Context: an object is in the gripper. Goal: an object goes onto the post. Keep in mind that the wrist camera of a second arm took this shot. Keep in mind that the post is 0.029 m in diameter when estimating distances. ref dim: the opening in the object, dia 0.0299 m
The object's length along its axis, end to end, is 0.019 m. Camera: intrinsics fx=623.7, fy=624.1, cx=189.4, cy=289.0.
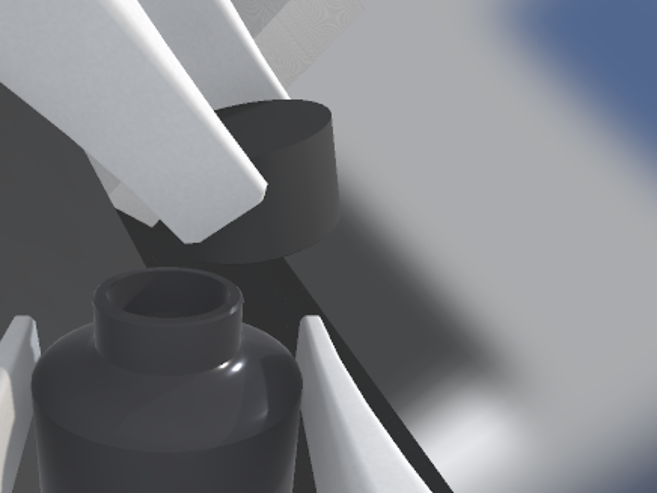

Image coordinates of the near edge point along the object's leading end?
(263, 262)
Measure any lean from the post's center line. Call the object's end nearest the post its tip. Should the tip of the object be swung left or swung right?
It should be swung left.
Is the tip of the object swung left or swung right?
It's swung right.
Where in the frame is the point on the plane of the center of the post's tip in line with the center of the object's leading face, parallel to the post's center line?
(252, 280)
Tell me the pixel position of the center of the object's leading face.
(256, 223)
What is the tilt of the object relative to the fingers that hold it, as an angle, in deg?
29
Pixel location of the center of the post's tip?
(168, 292)
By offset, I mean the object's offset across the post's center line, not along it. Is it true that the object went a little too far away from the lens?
Yes
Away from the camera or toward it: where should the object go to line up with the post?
Toward it
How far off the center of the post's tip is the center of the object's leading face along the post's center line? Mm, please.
12.1 mm
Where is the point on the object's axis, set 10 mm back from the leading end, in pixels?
(248, 175)
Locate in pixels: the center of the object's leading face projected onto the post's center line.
(168, 232)
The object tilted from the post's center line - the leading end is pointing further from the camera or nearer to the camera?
further
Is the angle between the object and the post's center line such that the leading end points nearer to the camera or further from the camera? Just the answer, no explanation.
further
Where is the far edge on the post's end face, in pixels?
(173, 267)
